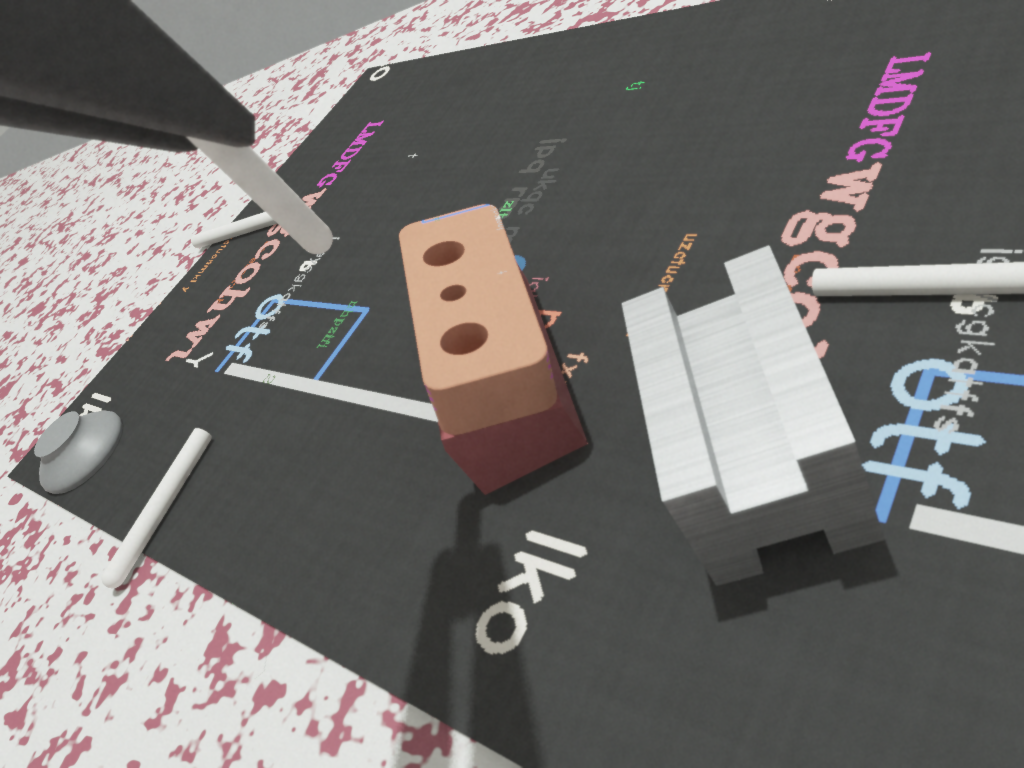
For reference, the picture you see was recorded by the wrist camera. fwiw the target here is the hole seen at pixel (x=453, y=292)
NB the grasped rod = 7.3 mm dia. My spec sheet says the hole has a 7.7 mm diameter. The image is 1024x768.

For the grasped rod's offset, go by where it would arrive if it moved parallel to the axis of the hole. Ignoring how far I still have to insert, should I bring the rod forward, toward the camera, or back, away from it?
I should bring it back.
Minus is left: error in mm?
-26.7 mm
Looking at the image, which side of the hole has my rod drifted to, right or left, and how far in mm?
Left, 26.7 mm
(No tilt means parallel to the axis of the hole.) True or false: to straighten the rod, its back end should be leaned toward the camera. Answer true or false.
false
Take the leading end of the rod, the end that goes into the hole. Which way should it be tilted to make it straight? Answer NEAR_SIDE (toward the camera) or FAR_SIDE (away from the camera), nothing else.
NEAR_SIDE
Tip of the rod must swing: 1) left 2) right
1
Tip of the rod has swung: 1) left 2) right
2
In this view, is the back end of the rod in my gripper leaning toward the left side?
Yes
